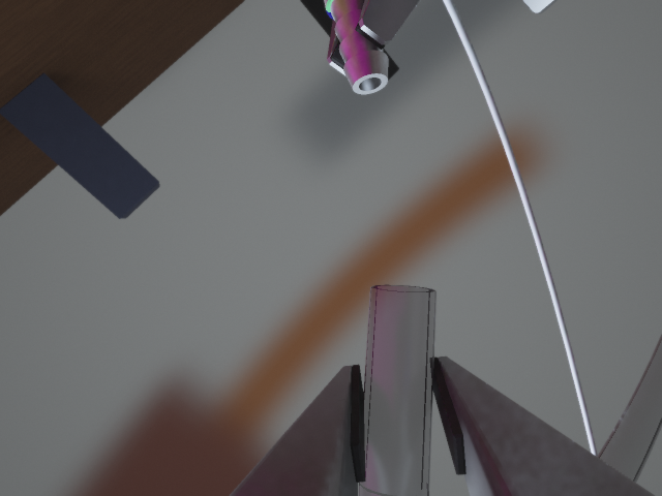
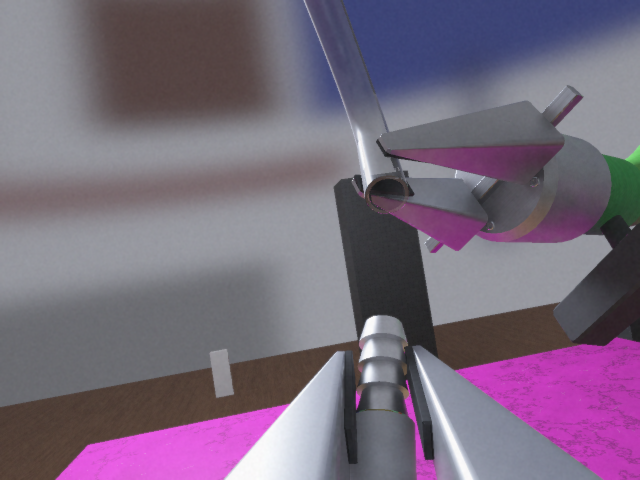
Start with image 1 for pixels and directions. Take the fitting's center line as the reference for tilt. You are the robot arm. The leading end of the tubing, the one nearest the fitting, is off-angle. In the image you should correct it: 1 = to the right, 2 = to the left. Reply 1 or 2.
2
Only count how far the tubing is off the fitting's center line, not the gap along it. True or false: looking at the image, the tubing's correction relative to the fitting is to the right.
True
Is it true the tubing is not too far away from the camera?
Yes
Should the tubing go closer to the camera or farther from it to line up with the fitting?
Farther
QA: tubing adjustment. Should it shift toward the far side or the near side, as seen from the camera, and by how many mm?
Far side, 2.9 mm
